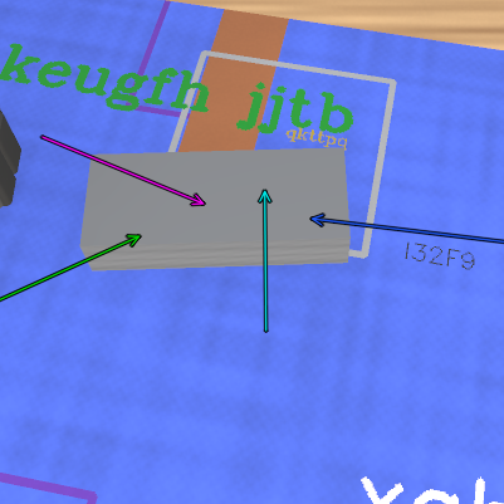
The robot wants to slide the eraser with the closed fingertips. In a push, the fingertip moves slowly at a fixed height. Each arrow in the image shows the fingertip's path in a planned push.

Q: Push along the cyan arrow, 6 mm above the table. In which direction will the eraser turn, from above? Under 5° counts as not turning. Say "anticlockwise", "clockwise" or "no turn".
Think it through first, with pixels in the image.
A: The push goes from (266, 330) to (264, 191).
In the image, it goes mostly up.
The center of mass is at (219, 208).
The push's line passes right of the center of mass.
Pushing up, right of the center of mass, turns it counterclockwise.
Answer: anticlockwise
